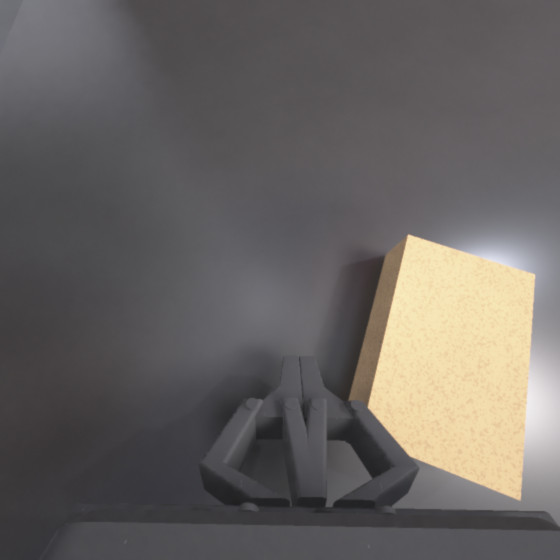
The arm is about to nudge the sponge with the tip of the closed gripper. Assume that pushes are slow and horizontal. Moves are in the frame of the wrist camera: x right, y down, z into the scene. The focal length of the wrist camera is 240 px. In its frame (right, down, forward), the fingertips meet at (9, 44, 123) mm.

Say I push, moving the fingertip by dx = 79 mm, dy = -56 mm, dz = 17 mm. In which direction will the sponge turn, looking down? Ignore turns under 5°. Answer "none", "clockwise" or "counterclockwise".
clockwise
